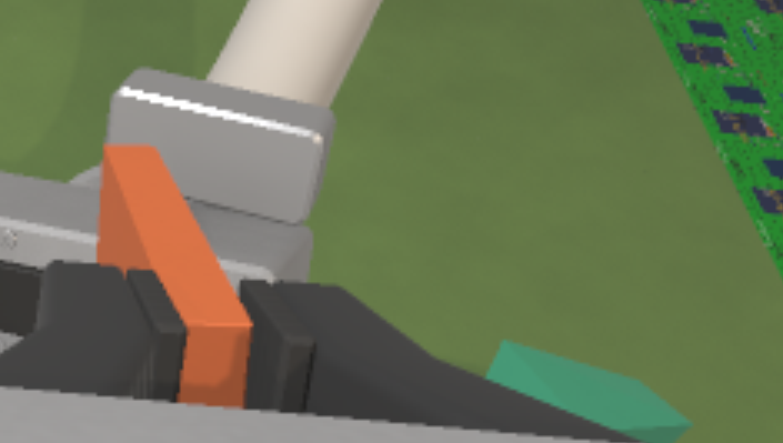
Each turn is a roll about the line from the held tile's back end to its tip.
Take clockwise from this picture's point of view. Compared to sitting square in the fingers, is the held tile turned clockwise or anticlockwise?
Anticlockwise
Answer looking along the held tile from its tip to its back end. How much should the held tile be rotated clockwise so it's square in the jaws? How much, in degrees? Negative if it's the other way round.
-4
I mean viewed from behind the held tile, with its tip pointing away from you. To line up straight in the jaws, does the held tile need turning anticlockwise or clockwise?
Clockwise
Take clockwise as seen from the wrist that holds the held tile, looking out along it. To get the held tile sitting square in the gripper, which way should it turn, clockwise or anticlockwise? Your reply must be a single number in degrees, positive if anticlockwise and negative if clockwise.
-4
